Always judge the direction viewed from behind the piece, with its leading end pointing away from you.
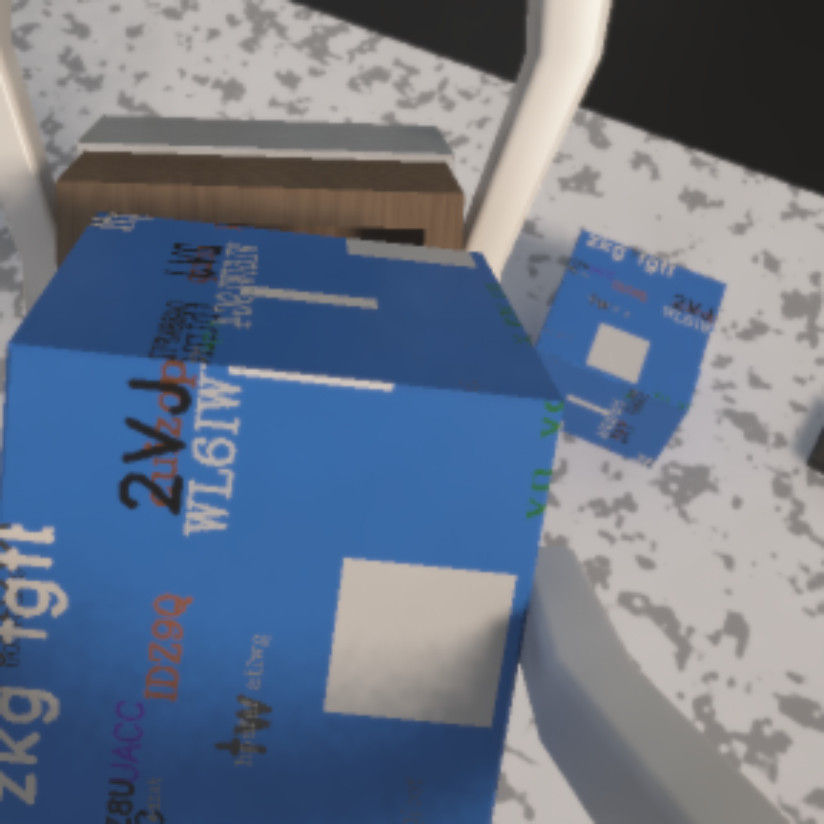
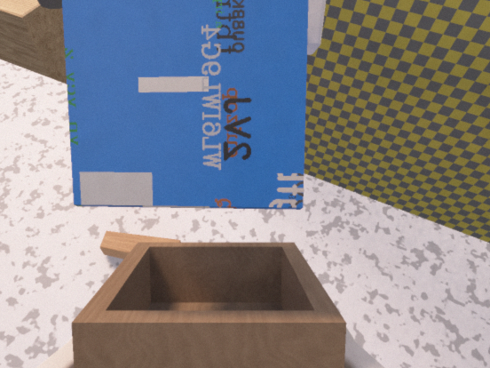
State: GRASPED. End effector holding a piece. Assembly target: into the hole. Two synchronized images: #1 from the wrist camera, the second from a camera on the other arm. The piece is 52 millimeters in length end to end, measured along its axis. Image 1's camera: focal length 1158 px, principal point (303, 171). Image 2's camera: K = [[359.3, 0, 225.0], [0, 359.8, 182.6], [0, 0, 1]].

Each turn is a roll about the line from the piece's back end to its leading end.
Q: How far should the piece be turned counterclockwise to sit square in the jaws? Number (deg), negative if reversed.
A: 5
